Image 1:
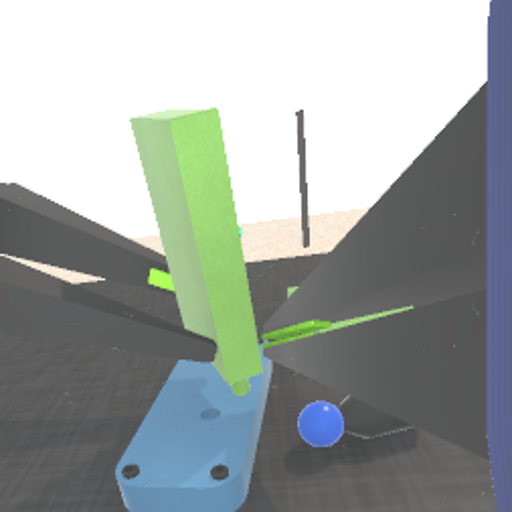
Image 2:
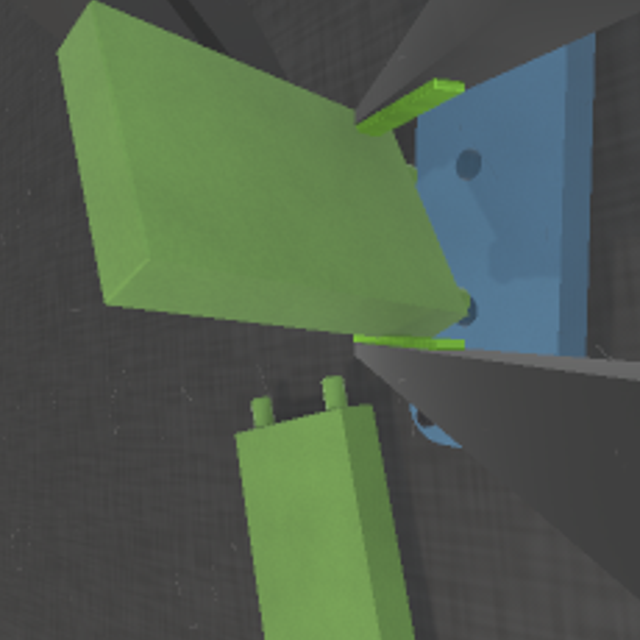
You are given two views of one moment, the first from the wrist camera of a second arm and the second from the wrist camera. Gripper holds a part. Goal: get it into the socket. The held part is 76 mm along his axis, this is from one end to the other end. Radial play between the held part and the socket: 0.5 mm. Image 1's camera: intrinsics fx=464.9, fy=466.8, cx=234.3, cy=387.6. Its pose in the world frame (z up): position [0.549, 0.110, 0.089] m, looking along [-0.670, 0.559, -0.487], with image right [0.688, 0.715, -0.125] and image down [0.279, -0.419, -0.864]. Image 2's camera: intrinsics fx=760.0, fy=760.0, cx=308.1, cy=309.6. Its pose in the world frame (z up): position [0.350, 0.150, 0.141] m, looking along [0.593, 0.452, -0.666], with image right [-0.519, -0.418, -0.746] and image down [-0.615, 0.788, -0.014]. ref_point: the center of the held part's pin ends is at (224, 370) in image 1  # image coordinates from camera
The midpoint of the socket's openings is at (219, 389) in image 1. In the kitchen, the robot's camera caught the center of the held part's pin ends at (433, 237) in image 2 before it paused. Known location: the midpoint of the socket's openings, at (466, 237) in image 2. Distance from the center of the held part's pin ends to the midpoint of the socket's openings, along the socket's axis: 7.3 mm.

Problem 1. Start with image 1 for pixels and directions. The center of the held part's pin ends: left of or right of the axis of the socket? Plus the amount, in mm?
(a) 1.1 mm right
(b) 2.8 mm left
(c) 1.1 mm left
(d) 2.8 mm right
d
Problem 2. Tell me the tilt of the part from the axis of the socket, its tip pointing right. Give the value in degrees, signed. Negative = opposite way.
+3
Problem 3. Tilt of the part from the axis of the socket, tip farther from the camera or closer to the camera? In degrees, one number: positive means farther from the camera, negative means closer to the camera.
+4
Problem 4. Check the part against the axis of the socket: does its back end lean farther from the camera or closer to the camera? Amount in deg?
closer, 4 degrees
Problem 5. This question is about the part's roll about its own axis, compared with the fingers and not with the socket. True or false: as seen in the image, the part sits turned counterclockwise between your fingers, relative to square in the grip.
True
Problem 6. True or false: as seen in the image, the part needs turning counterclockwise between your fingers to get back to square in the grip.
False
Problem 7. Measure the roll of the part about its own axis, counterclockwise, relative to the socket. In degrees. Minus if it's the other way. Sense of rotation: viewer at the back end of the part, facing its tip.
+31
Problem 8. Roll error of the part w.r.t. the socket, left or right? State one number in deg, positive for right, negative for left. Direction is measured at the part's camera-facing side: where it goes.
+31
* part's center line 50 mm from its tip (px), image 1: (191, 221)
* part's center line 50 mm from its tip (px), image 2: (246, 185)
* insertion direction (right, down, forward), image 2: [0.75, 0.01, 0.67]
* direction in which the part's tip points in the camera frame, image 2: [0.71, 0.10, 0.69]
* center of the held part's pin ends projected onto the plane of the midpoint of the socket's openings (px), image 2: (455, 240)
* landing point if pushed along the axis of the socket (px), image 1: (227, 389)
